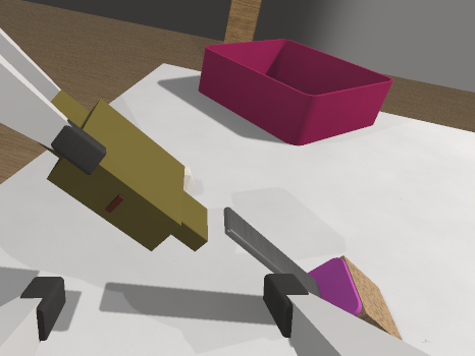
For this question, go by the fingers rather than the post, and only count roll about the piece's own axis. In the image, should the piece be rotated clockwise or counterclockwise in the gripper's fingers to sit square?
counterclockwise

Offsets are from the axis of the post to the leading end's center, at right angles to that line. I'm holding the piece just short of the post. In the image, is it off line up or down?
down

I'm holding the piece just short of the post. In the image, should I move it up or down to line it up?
up

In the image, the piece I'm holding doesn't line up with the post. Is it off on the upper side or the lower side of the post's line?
lower

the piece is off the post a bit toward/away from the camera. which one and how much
toward, 6.8 mm
